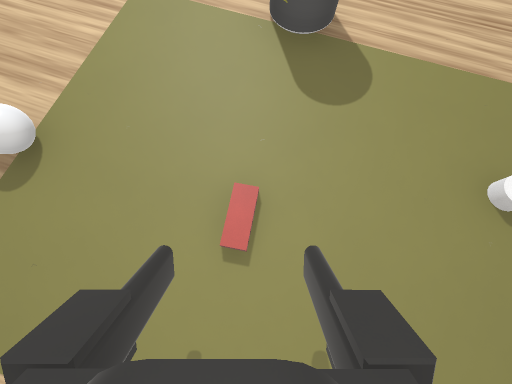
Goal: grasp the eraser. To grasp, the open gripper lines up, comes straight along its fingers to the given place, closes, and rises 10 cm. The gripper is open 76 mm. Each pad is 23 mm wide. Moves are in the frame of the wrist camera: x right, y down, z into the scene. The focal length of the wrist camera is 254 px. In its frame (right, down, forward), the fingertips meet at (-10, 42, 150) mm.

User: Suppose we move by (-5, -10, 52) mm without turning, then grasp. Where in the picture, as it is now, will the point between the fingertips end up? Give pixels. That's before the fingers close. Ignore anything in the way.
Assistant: (236, 232)

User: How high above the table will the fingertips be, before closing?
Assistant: 12 mm

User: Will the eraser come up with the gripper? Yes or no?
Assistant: Yes
